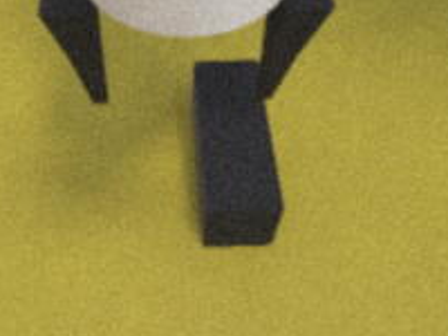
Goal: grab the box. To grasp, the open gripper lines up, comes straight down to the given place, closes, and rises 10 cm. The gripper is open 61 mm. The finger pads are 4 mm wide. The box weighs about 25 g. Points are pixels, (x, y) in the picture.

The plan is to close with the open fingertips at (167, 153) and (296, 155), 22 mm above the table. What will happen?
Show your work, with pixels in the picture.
Way in: clear.
The fingers overlap it by 16 mm from their tips.
Width at the pads: 32 mm
Once gripped, the pads press on it head-on.
Weight: about 25 g
Center of mass: (231, 150), 5 mm horizontally from the middle of where it's gripped
The pads can hold that.
Answer: It's held firmly, and lifts cleanly.
